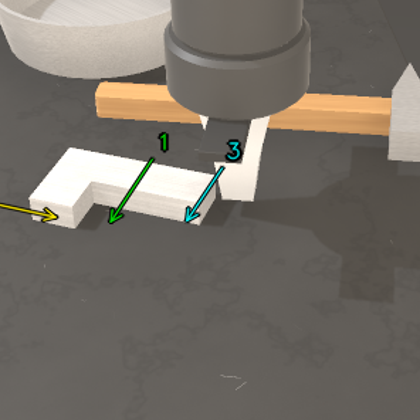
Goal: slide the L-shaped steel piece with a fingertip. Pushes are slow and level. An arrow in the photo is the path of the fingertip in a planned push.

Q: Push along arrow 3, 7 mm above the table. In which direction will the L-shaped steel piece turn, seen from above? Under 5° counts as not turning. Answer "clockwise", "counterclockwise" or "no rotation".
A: clockwise
